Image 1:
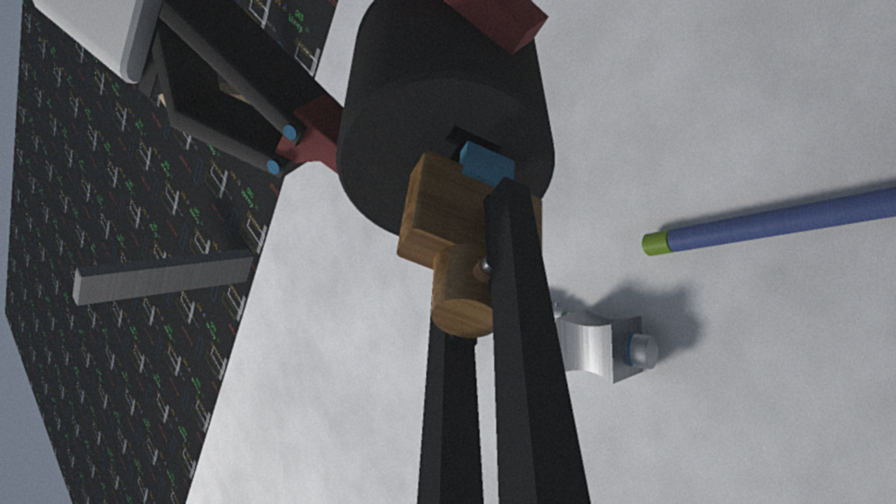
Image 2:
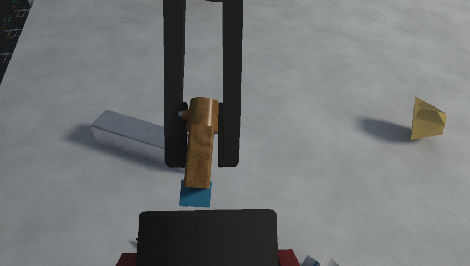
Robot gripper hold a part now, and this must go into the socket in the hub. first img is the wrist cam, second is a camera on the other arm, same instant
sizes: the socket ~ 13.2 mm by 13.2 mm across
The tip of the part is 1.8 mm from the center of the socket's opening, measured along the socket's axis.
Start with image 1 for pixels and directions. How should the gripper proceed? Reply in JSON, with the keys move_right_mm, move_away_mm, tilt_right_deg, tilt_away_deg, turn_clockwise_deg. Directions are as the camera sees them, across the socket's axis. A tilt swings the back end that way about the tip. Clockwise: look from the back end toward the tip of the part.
{"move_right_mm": -3.3, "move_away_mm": -2.0, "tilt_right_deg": 6, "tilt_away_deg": -2, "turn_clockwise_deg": 3}
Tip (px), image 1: [479, 167]
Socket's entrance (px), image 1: [465, 156]
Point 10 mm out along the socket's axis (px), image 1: [466, 182]
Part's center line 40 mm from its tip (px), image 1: [467, 293]
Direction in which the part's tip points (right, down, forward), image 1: [0.09, -0.74, 0.66]
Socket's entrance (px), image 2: [194, 210]
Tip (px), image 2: [194, 206]
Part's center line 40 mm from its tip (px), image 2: [203, 115]
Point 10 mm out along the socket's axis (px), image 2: [194, 186]
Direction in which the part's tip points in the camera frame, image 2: [-0.08, 0.98, -0.16]
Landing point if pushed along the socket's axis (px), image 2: [194, 210]
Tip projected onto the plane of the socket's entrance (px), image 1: [478, 162]
